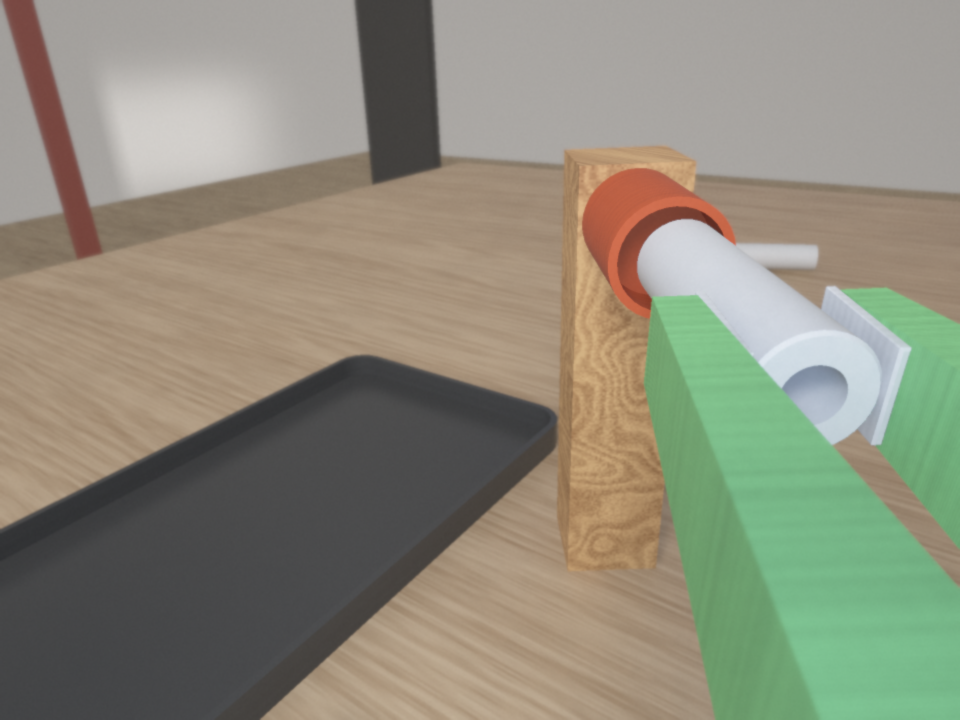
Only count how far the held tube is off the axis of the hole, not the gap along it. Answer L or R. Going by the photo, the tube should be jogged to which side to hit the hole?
L
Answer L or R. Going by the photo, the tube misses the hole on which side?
R
